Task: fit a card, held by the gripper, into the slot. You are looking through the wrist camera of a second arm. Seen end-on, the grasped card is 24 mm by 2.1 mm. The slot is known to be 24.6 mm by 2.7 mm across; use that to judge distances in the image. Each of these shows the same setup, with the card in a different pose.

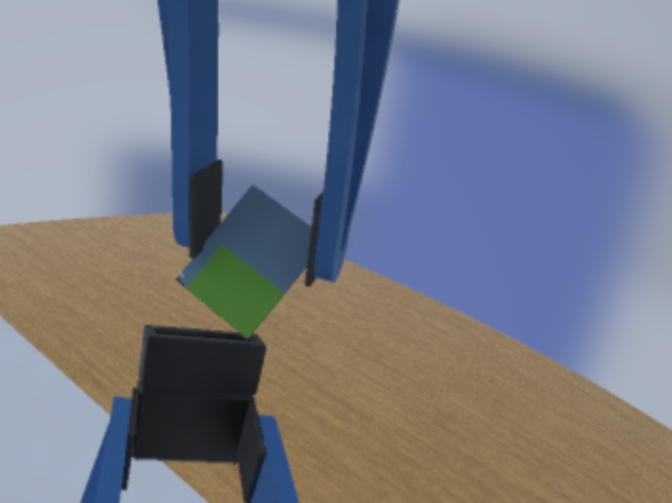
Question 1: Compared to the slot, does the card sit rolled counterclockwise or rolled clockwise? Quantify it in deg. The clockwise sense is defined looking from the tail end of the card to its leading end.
35° clockwise

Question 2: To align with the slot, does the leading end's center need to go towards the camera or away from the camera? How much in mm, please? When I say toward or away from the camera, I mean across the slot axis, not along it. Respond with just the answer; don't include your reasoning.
1.9 mm towards

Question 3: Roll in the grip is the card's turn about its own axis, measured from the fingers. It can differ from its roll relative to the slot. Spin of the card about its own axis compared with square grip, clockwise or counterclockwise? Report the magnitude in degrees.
5° counterclockwise

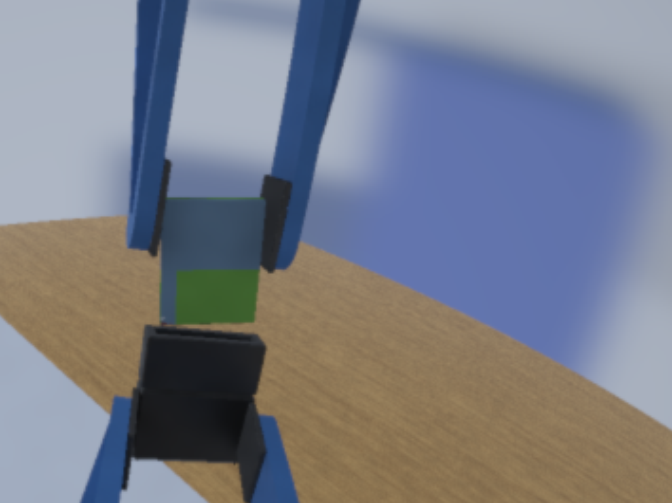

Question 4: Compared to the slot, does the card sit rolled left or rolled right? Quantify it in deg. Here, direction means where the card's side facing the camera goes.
0°

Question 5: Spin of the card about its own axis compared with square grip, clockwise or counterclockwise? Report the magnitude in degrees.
1° counterclockwise
